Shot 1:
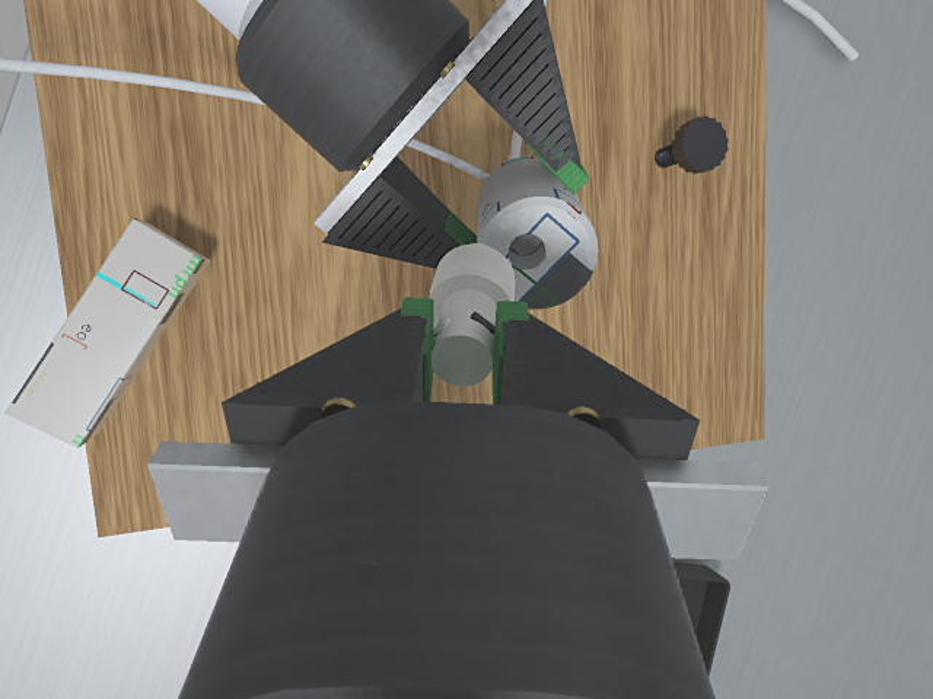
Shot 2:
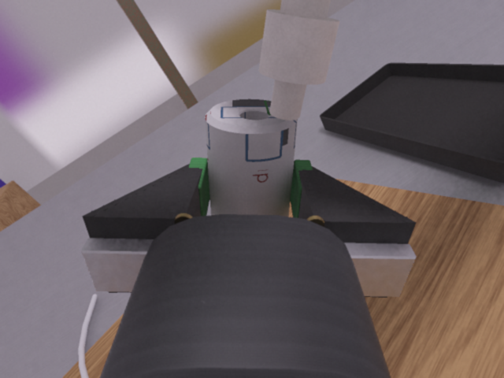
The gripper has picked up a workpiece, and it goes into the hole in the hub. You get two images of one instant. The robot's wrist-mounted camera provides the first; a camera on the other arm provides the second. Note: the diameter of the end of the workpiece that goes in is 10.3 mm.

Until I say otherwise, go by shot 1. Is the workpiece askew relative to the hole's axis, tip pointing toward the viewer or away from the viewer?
toward

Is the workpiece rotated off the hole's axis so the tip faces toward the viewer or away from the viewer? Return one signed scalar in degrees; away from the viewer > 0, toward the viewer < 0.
-4

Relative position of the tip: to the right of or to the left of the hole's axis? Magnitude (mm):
left, 13.8 mm

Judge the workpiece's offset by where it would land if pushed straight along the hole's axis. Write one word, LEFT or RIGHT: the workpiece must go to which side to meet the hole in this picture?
RIGHT

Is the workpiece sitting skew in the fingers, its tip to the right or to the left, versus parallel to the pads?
right

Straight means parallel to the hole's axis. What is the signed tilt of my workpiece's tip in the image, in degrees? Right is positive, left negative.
5°

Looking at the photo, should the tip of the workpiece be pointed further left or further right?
It should be pointed further left.
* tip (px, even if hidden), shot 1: x=478, y=259
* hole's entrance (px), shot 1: x=526, y=252
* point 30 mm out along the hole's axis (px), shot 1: x=535, y=297
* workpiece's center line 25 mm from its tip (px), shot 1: x=471, y=303
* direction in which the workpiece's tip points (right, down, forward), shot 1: [0.09, -0.56, 0.82]
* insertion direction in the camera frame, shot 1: [0.01, -0.50, 0.87]
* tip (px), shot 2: x=284, y=114
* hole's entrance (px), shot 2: x=254, y=114
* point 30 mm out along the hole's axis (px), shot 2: x=256, y=23
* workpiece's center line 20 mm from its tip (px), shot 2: x=296, y=52
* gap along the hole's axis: 3.3 mm
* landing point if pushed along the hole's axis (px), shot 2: x=284, y=124
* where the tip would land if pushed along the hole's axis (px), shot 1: x=478, y=254
